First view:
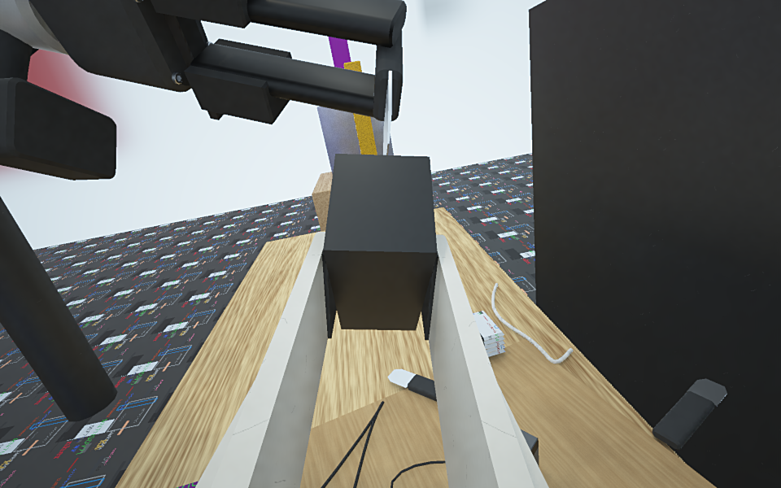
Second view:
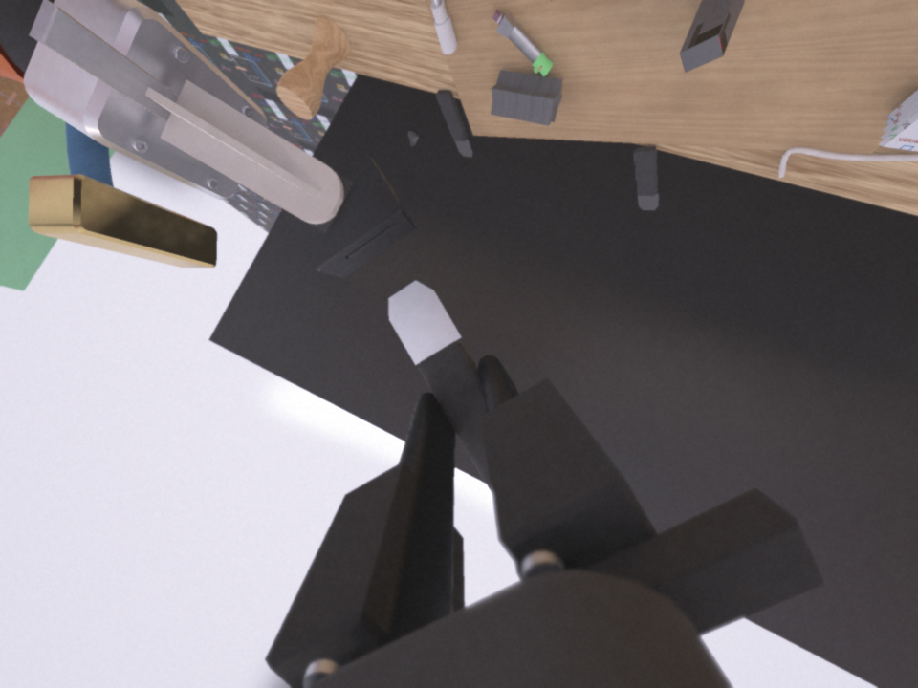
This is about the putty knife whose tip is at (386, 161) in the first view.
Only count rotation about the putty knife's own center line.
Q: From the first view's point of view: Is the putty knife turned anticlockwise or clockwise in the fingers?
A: clockwise
